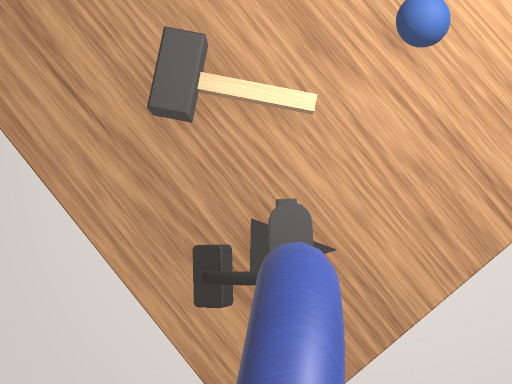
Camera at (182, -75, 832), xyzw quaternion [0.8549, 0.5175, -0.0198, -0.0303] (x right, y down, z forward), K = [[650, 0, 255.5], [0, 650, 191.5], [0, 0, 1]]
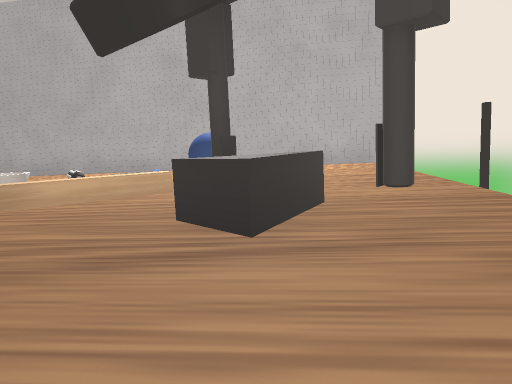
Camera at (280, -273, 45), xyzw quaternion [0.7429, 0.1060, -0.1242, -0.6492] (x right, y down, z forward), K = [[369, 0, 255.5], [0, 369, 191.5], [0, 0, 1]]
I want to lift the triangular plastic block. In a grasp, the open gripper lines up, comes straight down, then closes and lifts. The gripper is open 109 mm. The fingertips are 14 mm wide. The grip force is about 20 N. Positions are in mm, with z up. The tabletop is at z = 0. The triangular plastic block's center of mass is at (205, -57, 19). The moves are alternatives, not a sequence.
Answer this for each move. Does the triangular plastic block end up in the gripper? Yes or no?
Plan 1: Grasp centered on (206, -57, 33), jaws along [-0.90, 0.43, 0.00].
Yes
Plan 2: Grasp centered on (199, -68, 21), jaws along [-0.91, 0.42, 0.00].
Yes
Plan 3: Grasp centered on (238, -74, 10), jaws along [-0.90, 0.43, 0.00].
No
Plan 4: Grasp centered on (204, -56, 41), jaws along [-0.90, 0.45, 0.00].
No
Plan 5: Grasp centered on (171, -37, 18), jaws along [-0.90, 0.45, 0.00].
No
